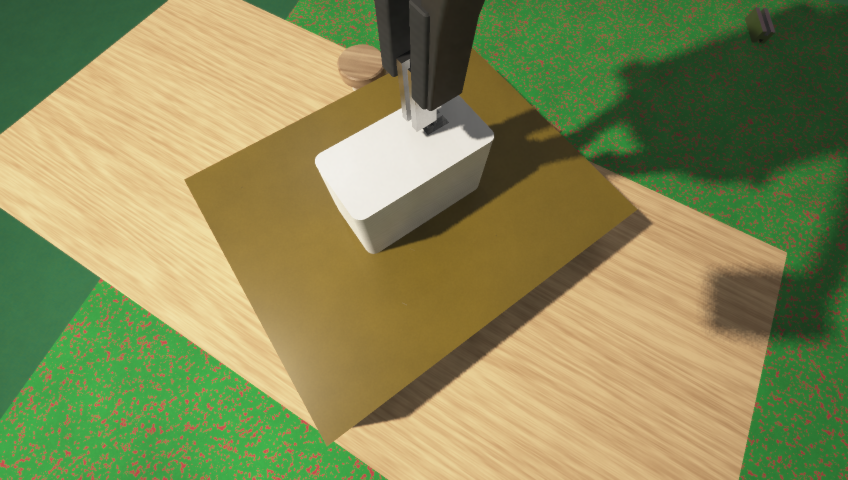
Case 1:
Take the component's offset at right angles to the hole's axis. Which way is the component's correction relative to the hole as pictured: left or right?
Right
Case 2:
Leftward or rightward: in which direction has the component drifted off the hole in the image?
Leftward
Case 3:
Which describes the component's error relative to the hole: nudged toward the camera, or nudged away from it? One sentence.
It's nudged toward the camera.
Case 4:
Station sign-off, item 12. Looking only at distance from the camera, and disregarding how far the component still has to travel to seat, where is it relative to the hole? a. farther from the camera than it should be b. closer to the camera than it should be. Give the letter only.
b
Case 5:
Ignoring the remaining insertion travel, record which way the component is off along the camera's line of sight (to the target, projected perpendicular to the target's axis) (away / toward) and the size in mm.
Toward, 3.6 mm
